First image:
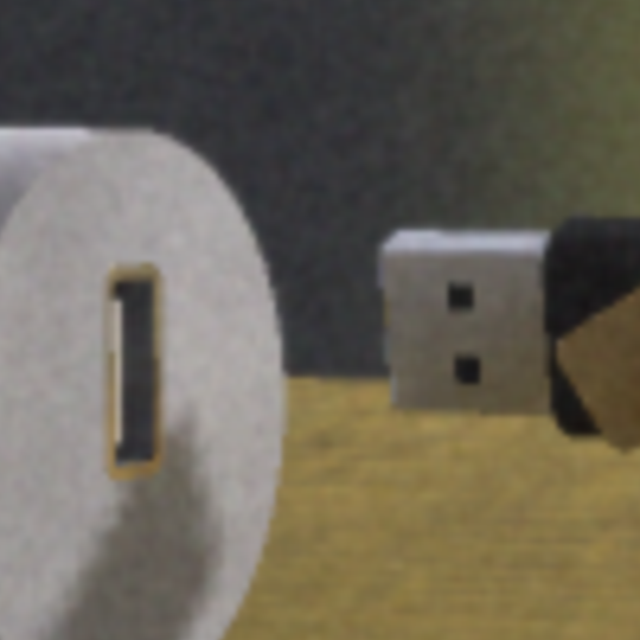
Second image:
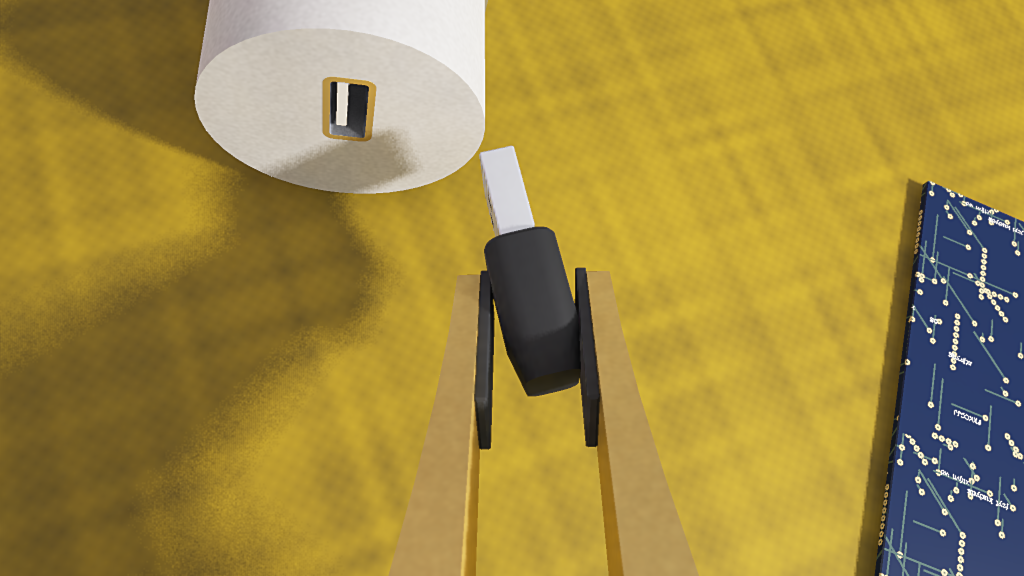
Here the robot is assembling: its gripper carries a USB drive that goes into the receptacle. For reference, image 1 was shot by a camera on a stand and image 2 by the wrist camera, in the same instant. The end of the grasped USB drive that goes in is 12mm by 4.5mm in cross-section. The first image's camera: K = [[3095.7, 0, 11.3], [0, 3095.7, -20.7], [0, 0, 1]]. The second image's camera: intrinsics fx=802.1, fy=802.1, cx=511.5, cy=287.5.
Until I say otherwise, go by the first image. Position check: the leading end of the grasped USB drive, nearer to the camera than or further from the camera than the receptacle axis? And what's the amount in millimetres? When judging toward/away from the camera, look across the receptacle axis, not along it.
Further, 19.7 mm
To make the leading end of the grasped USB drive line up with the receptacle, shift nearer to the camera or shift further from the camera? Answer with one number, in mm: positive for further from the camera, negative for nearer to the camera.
-19.7
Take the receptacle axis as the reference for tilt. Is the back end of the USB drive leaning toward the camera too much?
No
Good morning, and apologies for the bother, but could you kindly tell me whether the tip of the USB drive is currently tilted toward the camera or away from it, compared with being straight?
Toward
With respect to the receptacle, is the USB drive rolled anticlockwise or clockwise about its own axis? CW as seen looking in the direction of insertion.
Anticlockwise
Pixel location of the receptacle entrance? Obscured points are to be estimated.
[134, 371]
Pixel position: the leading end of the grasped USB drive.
[394, 320]
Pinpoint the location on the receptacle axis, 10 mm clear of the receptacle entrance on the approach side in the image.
[260, 379]
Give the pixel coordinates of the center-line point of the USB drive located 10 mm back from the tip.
[532, 324]
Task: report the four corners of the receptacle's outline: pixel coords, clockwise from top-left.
[112, 280], [154, 276], [154, 460], [113, 467]
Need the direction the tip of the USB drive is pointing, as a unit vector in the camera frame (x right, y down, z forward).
[-0.91, 0.02, 0.41]
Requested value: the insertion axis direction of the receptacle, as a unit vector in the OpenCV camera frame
[-0.80, 0.02, 0.60]
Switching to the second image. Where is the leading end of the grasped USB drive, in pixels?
[498, 170]
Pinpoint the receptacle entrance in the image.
[348, 111]
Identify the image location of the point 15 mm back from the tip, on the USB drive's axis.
[524, 272]
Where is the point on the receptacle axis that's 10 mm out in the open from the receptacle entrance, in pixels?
[343, 175]
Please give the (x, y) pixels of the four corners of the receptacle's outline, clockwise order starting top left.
[330, 80], [369, 85], [364, 138], [329, 134]
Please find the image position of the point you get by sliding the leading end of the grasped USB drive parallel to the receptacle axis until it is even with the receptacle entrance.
[497, 116]
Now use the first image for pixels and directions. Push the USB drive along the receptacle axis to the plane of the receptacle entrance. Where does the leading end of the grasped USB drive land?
[290, 315]
